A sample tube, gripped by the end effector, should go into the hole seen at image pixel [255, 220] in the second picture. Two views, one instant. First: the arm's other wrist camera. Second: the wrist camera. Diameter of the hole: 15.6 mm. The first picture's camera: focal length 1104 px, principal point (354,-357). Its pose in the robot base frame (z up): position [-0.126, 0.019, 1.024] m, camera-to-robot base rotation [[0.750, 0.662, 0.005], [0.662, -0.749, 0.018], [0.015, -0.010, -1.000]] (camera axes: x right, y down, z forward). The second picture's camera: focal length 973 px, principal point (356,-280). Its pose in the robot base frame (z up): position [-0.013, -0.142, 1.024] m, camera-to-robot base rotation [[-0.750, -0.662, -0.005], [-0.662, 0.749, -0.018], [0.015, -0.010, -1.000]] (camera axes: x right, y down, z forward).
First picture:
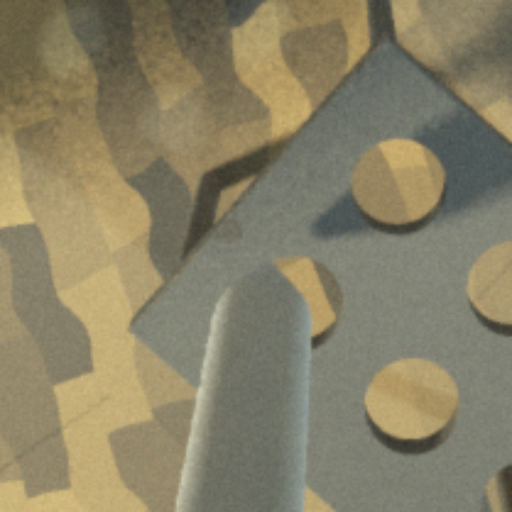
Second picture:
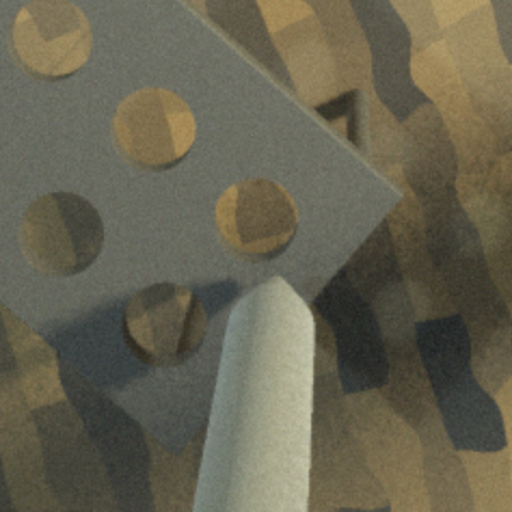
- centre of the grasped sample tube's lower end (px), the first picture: (268,274)
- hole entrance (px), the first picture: (295,304)
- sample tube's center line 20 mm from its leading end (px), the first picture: (258,355)
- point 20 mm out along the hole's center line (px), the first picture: (290,386)
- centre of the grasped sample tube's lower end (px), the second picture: (275,285)
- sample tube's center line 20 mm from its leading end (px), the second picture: (267,358)
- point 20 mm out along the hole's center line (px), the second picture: (244,282)
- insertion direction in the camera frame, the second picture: [-0.02, 0.01, 1.00]
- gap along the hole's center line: 6.2 mm
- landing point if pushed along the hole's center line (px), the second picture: (278,266)
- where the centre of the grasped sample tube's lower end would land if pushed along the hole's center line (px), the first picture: (270,252)
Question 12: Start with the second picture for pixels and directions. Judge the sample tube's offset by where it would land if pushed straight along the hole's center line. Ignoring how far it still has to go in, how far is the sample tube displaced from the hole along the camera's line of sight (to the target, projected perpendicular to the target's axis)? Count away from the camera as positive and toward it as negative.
+7.8 mm
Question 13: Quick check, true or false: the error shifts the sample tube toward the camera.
False
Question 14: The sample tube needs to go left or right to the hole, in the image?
Left
